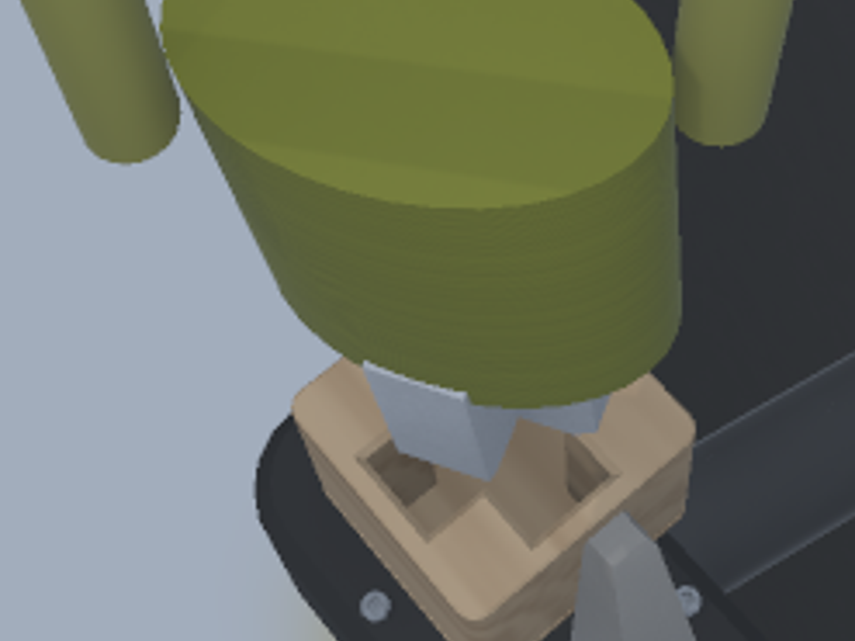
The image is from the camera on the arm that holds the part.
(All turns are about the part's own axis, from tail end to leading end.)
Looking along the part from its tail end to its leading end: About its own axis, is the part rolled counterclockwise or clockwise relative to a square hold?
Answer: clockwise
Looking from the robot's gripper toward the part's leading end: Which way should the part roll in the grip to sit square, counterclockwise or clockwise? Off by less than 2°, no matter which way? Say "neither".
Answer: counterclockwise
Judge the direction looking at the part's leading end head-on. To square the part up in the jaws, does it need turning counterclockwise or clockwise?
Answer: clockwise
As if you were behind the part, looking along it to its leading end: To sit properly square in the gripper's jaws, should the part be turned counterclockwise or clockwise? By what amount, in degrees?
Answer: 23° counterclockwise
